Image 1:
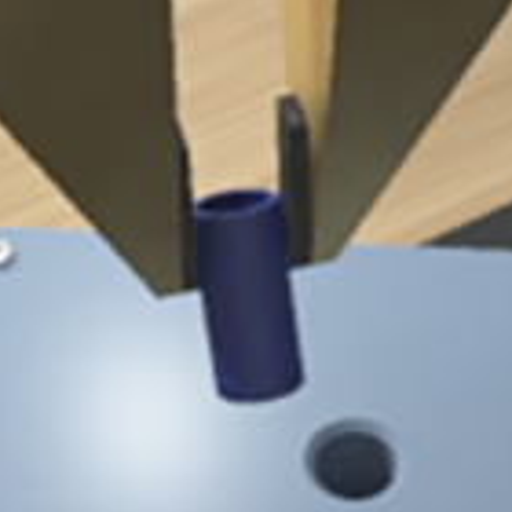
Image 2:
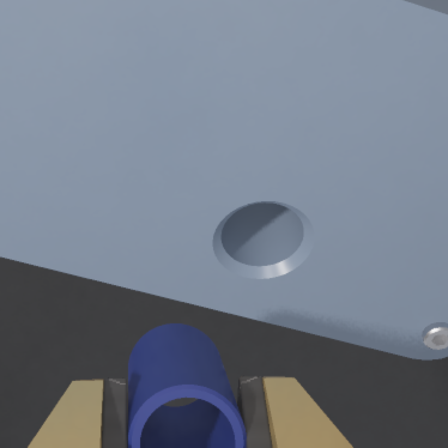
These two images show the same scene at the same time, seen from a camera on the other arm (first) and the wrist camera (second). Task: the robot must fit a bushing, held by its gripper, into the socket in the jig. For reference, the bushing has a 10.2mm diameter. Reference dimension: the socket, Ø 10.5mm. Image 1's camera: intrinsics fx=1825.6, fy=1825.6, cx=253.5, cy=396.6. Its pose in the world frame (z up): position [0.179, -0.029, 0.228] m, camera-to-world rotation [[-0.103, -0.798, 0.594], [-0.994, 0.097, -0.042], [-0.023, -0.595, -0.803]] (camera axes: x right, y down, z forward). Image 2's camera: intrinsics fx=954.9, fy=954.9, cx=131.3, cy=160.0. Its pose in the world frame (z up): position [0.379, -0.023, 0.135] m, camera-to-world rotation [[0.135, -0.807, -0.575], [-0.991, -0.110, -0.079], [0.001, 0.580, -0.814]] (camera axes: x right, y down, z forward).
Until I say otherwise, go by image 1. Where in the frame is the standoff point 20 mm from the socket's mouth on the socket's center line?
[359, 360]
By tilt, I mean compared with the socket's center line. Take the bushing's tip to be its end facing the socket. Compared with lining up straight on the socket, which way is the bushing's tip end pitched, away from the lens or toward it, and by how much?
Toward the lens, 30°
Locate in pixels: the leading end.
[260, 385]
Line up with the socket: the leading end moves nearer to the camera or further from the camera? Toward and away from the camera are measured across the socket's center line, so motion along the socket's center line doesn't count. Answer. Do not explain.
Further
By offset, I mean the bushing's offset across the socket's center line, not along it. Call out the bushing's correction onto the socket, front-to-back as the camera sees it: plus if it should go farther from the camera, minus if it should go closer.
+3.9 mm
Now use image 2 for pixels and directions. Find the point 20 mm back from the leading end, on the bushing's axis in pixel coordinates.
[186, 436]
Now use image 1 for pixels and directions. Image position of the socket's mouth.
[355, 460]
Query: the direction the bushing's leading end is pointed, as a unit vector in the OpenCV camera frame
[0.14, 0.91, 0.38]
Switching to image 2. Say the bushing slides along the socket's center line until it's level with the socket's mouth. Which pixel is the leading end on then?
[168, 246]
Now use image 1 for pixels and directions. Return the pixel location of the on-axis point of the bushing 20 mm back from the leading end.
[235, 217]
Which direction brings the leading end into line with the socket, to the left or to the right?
Right
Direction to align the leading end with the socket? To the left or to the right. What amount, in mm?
Right, 11.2 mm
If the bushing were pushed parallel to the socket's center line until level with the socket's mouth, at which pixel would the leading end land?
[263, 486]
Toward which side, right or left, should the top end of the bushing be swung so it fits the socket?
right
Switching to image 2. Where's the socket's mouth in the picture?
[263, 241]
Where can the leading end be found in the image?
[175, 369]
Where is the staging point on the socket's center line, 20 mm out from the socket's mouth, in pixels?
[284, 361]
